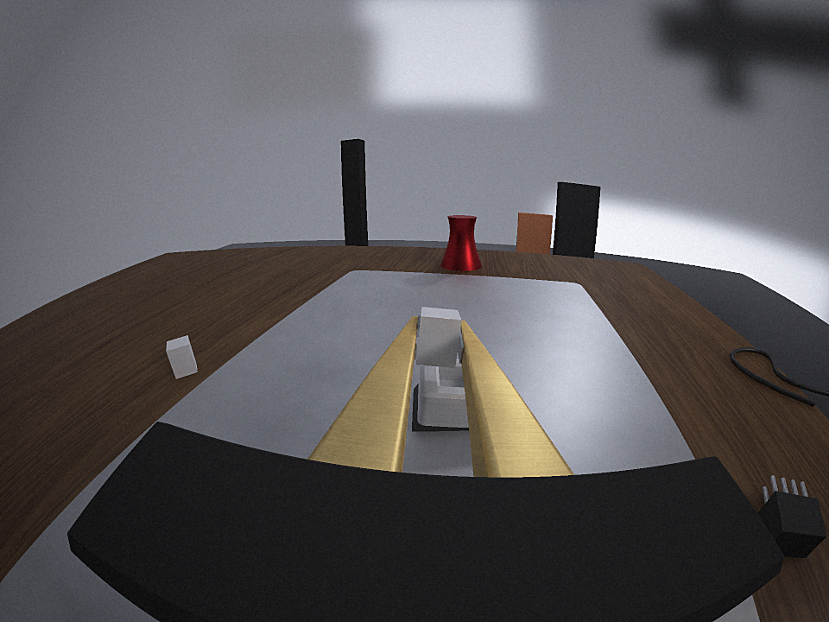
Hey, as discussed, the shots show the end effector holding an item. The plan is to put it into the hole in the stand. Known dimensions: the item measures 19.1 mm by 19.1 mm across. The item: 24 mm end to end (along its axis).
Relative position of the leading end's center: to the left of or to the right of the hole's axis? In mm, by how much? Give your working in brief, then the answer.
Leading end at (435,359), hole at (459,374)
Gap along the axis ≈ 11.3 mm
Pushed straight in, it lands at (433,377)
Its miss has a component of 25.2 px to the left
Scale that way ≈ 1.87 px/mm
Offset = 25.2 / 1.87 = 13.5 mm
Answer: 13.5 mm left
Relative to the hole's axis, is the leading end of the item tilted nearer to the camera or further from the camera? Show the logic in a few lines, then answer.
If it were straight, the item would be seen about 60° from end-on
It's seen about 68° from end-on
Its back end leans 68 - 60 = 8° further from the camera, so its leading end points nearer to the camera
Answer: nearer
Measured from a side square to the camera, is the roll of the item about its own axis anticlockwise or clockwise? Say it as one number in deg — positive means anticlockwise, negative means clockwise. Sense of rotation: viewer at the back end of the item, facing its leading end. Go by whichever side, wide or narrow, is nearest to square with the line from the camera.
3
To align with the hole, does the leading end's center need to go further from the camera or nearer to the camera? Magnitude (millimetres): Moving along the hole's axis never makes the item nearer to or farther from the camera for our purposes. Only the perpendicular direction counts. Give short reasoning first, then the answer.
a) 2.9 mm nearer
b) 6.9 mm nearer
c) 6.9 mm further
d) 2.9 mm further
Leading end at (435,359), hole at (459,374)
Gap along the axis ≈ 11.3 mm
Pushed straight in, it lands at (433,377)
Its miss has a component of 7.0 px nearer to the camera
Scale that way ≈ 1.01 px/mm
Offset = 7.0 / 1.01 = 6.9 mm
Answer: c
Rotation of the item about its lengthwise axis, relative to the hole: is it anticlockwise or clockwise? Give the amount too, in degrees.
2° clockwise
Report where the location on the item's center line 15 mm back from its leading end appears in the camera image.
(438,331)
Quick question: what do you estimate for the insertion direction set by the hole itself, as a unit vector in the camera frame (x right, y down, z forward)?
[-0.08, 0.92, 0.39]
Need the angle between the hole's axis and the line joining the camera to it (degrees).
58
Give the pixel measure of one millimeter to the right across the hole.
1.8
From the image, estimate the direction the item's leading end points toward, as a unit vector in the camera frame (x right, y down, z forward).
[-0.09, 0.96, 0.25]
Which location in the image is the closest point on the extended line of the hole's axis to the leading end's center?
(462,356)
